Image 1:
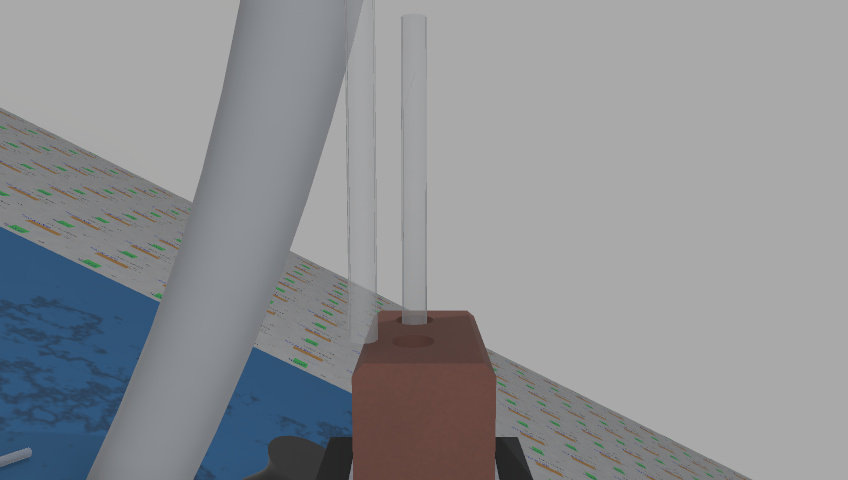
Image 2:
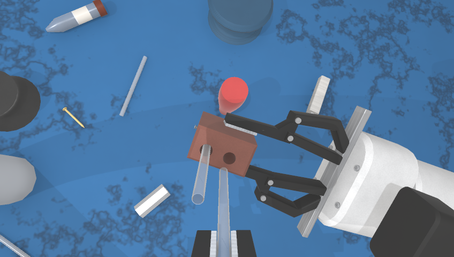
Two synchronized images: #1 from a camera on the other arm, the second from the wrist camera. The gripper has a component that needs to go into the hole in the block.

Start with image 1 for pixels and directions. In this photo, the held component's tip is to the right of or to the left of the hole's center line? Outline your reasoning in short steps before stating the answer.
Tip at (363, 339), hole at (413, 341)
Gap along the axis ≈ 0.2 mm
Pushed straight in, it lands at (363, 340)
Its miss has a component of 49.8 px to the left
Scale that way ≈ 5.0 px/mm
Offset = 49.8 / 5.0 = 10.0 mm
Answer: Left
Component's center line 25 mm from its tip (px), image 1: (361, 215)
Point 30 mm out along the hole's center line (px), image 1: (412, 190)
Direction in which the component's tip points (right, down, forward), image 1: [0.00, 0.99, 0.11]
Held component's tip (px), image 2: (223, 171)
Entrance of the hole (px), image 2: (229, 158)
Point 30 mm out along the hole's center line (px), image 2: (230, 176)
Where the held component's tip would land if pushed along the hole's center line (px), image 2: (223, 170)

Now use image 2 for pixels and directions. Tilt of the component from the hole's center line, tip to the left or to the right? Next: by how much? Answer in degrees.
0°
